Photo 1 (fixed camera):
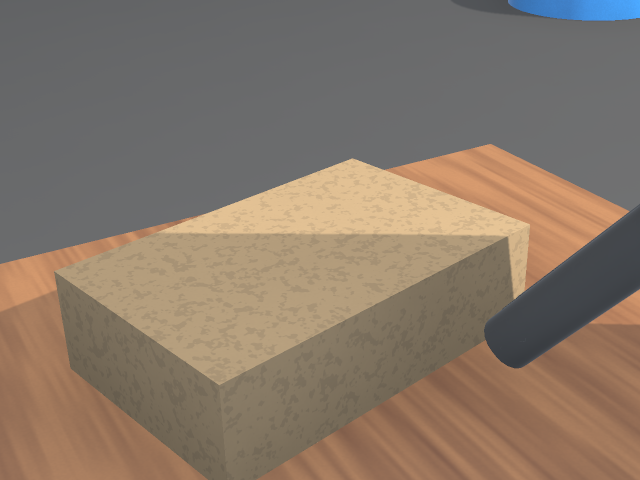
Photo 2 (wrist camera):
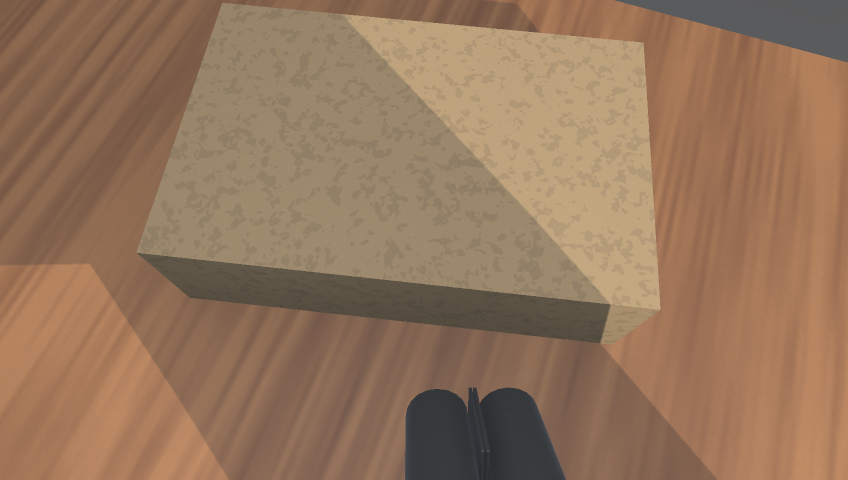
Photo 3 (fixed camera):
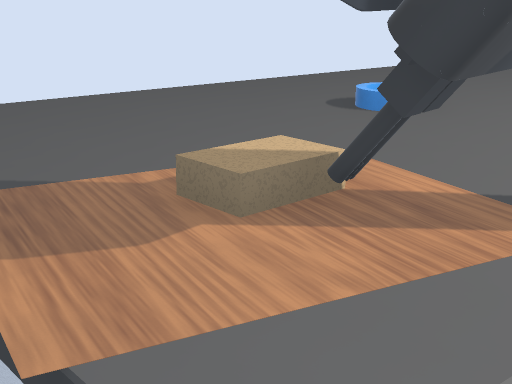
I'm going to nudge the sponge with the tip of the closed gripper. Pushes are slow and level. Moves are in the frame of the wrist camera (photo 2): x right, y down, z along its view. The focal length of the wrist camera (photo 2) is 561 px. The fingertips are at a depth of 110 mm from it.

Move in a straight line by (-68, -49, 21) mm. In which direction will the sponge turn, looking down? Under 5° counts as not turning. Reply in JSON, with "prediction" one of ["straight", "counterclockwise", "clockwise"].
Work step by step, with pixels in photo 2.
The push goes from (471, 417) to (171, 178).
In photo 2, it goes mostly left.
The center of mass is at (414, 171). Projected to the push's height, it's at (414, 156).
The push's line passes below the center of mass.
Pushing left, below the center of mass, turns it clockwise.
Answer: {"prediction": "clockwise"}
